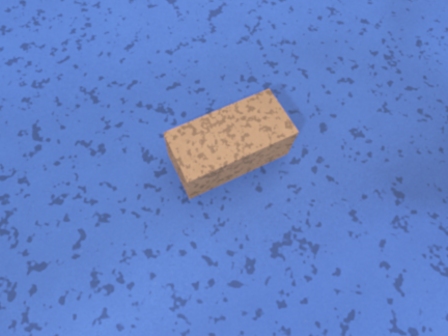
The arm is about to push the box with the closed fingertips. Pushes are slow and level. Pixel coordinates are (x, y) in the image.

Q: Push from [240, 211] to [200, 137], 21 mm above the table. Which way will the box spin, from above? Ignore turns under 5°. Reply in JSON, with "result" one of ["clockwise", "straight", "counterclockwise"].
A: {"result": "clockwise"}
